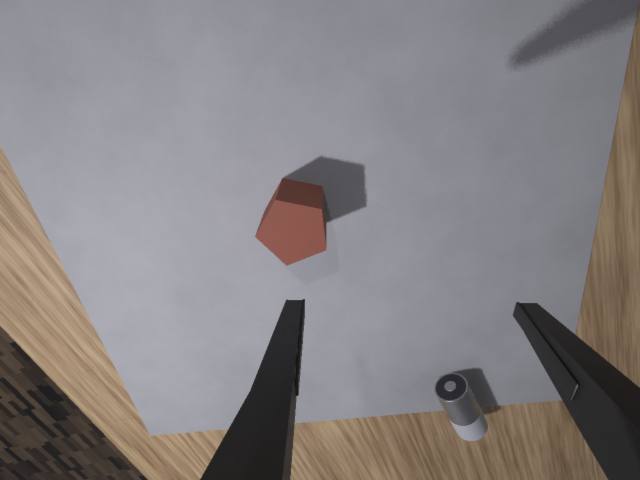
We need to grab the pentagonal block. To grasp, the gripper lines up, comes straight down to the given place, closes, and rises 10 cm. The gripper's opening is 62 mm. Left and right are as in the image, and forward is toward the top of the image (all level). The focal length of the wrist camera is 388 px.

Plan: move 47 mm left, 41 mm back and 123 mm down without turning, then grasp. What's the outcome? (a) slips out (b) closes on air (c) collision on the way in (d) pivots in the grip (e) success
a

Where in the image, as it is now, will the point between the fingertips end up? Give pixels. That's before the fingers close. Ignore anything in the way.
(291, 240)

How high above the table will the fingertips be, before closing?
11 mm

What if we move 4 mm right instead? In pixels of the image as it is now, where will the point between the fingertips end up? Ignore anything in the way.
(423, 307)

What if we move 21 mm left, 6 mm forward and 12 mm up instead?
(339, 313)

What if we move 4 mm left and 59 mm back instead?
(382, 438)

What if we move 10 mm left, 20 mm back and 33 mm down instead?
(363, 296)
